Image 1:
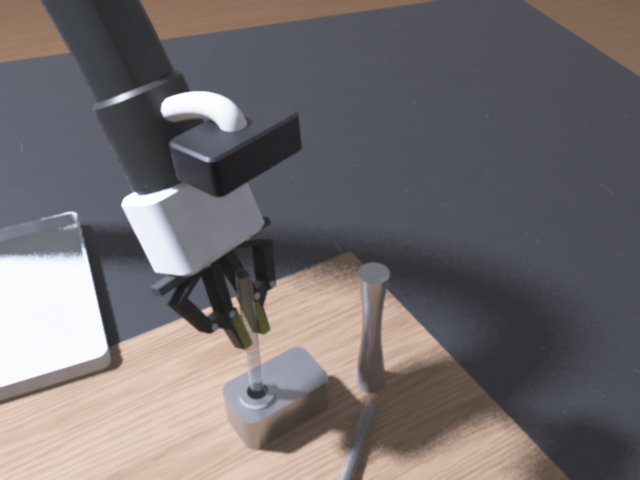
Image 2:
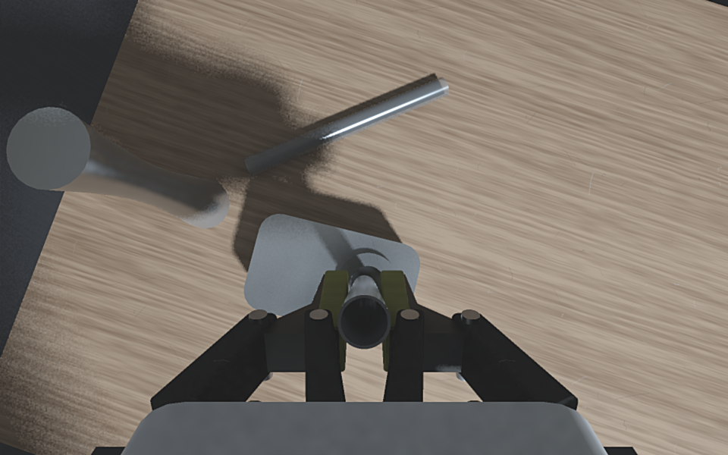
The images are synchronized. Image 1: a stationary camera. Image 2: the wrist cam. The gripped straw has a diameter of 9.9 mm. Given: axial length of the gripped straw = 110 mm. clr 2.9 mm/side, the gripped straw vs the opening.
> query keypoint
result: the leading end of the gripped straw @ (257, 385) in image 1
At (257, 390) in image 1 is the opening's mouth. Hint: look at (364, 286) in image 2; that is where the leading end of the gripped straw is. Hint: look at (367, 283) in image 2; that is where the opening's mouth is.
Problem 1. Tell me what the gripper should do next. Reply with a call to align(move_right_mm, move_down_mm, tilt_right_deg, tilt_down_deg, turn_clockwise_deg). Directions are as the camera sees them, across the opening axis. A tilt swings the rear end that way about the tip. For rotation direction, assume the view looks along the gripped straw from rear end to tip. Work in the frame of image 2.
align(1.5, -1.1, 0, 0, 0)
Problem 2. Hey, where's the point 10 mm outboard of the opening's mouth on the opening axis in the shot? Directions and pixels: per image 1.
(256, 382)
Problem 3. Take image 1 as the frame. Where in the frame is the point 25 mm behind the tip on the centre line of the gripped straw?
(254, 363)
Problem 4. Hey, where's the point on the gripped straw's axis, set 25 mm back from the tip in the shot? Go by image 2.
(364, 290)
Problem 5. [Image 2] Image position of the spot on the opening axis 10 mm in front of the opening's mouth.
(367, 285)
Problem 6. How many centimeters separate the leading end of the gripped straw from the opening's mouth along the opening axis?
0.34 cm
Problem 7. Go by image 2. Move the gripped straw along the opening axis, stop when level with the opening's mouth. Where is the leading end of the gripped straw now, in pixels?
(364, 286)
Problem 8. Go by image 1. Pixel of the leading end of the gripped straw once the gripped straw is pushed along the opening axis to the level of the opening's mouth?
(257, 388)
